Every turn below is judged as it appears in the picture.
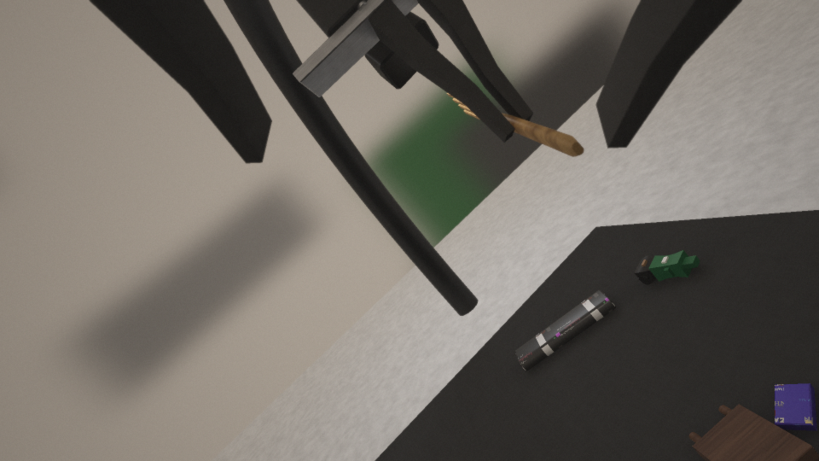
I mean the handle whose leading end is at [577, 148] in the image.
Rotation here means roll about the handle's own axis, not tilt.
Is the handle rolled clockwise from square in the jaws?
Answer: No
